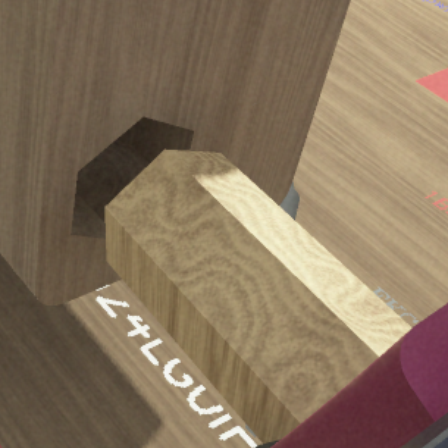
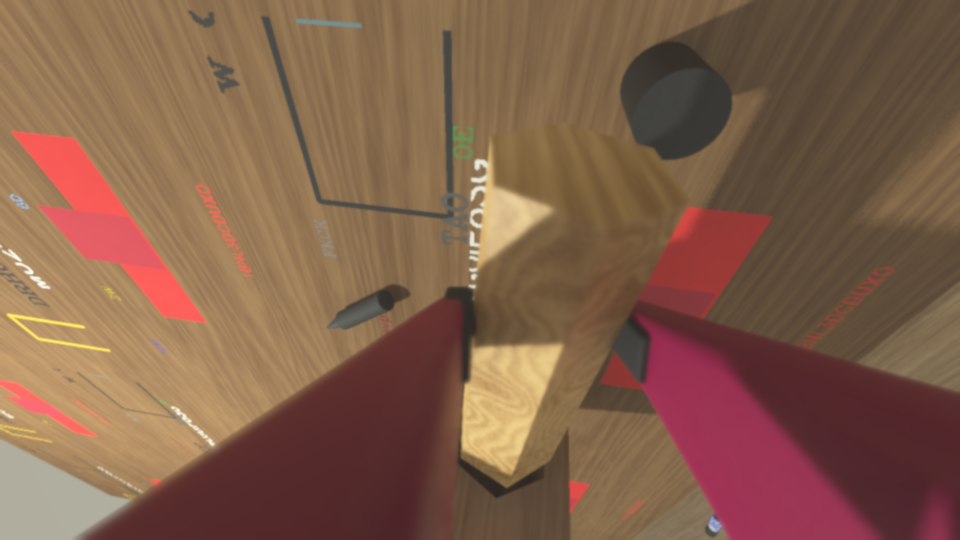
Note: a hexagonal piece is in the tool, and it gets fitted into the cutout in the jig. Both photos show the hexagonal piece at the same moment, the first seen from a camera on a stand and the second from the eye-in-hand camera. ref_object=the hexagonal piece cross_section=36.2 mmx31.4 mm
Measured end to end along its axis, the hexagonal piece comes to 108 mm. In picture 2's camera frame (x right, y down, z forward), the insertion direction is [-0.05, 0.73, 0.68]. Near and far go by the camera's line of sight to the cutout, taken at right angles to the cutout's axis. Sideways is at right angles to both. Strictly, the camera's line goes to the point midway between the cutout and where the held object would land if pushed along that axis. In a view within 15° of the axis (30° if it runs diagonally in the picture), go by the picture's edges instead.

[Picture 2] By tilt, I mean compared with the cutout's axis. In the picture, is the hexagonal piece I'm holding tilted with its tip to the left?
Yes

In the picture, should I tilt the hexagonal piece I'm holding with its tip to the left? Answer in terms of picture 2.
No

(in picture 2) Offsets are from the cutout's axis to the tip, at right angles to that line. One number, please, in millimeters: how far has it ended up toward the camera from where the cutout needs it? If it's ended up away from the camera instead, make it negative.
+1.2 mm

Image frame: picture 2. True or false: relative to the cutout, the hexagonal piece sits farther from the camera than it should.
False

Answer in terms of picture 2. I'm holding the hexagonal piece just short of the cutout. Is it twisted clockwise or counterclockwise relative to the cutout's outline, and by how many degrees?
Counterclockwise, 9 degrees.

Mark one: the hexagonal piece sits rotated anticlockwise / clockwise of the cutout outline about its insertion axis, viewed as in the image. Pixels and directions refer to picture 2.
anticlockwise

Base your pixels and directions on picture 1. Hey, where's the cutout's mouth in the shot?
(132, 182)

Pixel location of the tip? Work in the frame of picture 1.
(162, 207)

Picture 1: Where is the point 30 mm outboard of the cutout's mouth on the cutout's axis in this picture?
(210, 259)

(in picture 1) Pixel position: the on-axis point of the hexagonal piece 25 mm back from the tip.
(228, 275)

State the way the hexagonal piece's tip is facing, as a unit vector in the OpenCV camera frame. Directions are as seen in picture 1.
[-0.48, -0.63, 0.60]

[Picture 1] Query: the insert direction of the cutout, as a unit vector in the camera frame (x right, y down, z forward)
[-0.51, -0.62, 0.59]

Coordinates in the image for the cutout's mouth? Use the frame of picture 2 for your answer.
(502, 443)

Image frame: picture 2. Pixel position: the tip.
(504, 433)

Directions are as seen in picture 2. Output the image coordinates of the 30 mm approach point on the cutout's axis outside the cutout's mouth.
(509, 406)

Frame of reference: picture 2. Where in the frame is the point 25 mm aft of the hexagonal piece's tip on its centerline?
(514, 400)

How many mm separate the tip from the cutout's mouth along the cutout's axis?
11.8 mm

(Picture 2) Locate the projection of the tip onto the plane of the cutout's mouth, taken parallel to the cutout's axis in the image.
(501, 446)

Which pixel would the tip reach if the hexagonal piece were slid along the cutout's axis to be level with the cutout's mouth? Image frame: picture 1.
(133, 178)
